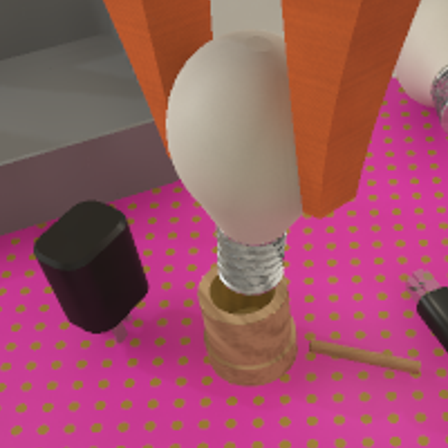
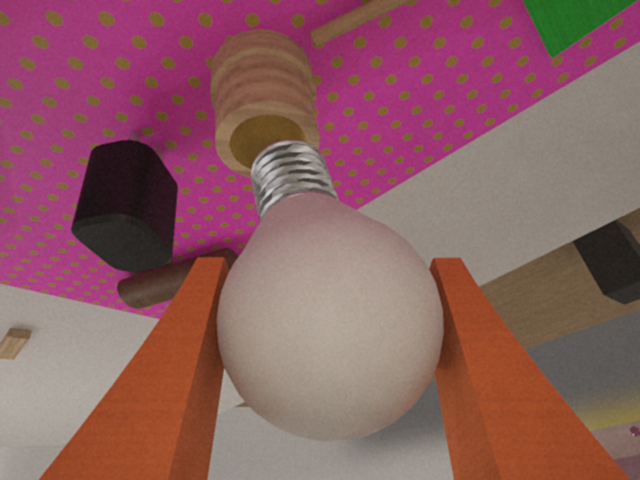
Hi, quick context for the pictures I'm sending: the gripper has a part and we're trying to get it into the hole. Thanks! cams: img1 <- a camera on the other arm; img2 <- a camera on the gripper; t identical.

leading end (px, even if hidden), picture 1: (250, 272)
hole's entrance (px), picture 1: (242, 289)
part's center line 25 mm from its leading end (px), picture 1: (252, 220)
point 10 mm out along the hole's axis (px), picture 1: (239, 271)
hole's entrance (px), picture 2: (268, 145)
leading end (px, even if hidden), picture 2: (287, 168)
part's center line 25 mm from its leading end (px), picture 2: (302, 222)
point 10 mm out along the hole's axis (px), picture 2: (270, 165)
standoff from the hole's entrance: 12.4 mm
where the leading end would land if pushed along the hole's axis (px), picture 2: (284, 143)
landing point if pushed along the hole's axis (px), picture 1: (253, 295)
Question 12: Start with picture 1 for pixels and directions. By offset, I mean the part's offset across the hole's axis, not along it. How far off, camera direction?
4.1 mm too close to the camera.
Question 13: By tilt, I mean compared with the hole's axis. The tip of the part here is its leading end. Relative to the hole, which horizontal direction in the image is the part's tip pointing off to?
Left
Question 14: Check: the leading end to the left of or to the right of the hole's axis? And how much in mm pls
4.0 mm right
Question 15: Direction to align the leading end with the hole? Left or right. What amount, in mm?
4.0 mm left
